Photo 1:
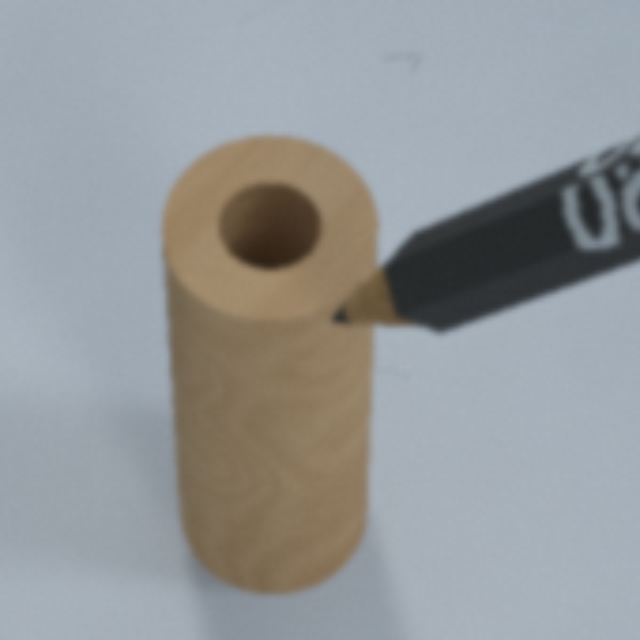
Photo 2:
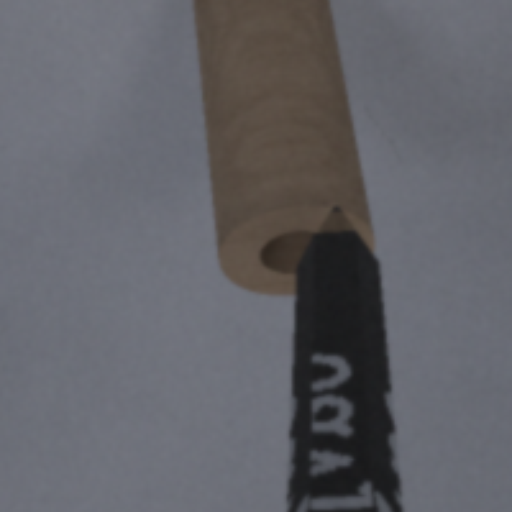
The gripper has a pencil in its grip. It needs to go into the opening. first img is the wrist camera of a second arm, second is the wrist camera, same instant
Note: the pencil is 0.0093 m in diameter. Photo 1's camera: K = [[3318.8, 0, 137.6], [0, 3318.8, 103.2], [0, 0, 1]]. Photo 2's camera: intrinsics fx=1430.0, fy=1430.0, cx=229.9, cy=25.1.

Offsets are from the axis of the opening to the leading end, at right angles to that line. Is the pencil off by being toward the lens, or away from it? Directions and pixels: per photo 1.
Toward the lens, 11.3 mm.
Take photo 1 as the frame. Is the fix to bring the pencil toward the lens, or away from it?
Away from the lens, 11.3 mm.
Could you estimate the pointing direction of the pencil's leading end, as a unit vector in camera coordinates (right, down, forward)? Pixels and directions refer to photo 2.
[0.06, -0.26, 0.96]
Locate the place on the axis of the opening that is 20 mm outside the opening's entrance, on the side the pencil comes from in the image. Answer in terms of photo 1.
[268, 107]
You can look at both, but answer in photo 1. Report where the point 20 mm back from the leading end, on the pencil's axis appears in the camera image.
[449, 274]
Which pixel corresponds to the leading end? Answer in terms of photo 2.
[336, 209]
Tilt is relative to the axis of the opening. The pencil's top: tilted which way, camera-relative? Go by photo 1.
Toward the camera.
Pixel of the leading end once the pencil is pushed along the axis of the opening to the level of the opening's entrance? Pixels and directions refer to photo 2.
[333, 194]
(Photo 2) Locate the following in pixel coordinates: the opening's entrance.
[297, 252]
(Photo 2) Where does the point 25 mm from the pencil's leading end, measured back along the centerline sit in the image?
[338, 300]
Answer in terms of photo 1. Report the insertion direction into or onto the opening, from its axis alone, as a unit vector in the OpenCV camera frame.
[0.04, 0.55, 0.83]
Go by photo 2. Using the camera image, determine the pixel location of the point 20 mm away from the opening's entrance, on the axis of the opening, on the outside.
[316, 391]
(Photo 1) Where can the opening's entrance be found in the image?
[270, 225]
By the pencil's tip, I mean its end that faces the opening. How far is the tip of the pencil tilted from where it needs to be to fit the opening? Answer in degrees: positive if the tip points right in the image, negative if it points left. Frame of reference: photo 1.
-29°
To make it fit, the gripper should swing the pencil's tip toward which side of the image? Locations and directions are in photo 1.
Right
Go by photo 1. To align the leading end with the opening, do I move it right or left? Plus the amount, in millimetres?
6.1 mm left
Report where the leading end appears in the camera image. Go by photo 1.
[335, 319]
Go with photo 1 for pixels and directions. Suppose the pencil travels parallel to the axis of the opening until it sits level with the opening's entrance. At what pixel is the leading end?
[335, 331]
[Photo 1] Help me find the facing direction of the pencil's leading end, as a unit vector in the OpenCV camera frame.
[-0.44, 0.25, 0.86]
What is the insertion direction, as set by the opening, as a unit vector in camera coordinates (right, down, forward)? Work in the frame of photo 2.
[-0.09, -0.73, 0.68]
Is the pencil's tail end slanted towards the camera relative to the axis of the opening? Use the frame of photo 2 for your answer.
yes
